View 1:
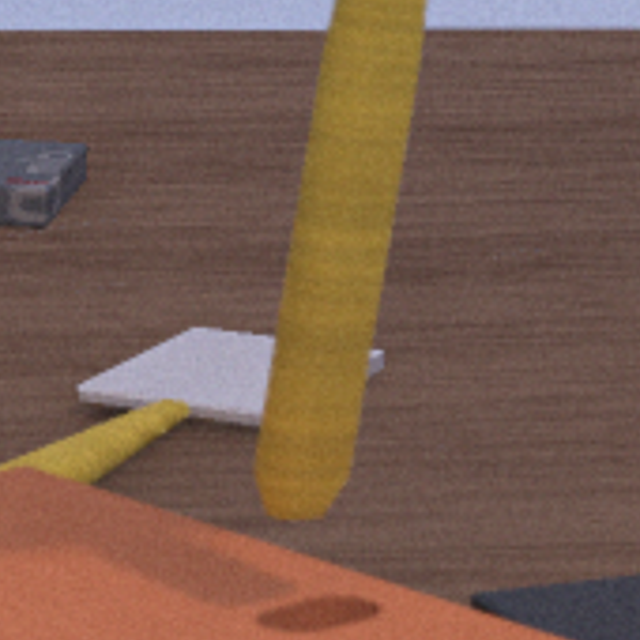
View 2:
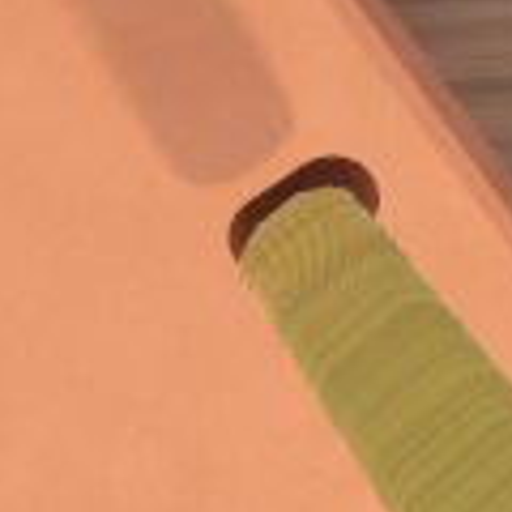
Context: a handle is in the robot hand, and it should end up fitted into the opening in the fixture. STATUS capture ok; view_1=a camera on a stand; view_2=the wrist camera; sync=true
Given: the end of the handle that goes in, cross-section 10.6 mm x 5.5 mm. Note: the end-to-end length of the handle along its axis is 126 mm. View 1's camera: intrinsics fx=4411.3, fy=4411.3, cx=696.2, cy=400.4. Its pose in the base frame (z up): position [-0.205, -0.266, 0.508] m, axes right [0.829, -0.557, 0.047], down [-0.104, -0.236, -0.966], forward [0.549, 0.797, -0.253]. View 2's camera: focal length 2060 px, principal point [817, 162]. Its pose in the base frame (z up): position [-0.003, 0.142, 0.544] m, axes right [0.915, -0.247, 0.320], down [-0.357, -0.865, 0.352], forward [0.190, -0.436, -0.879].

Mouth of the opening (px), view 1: [319, 614]
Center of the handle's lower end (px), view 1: [294, 514]
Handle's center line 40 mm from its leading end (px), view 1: [366, 91]
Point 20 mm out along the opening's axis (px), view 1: [324, 405]
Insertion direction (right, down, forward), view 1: [-0.05, 0.97, 0.25]
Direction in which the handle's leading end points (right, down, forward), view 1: [-0.18, 0.97, 0.18]
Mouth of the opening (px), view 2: [304, 218]
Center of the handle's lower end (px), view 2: [289, 225]
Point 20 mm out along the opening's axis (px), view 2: [332, 320]
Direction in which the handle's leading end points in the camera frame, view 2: [-0.46, -0.31, 0.83]
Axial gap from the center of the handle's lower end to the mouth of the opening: 9 mm
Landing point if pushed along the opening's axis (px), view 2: [278, 184]
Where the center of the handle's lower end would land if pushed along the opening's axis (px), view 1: [292, 604]
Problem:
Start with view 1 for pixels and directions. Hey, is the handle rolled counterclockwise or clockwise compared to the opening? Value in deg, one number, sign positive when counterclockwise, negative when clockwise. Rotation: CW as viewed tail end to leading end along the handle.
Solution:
+3
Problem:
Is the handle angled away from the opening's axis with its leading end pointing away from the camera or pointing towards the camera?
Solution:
Towards
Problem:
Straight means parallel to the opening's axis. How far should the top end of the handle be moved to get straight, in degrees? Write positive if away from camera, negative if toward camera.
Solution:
-3°
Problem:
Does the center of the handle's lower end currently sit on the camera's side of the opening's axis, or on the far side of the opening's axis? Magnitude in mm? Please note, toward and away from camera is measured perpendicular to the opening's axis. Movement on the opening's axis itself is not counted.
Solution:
Far side, 3 mm
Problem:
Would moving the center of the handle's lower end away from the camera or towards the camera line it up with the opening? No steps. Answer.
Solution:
Towards
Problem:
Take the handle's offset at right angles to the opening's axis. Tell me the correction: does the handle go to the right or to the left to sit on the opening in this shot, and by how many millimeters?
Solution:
To the right, 3 millimeters
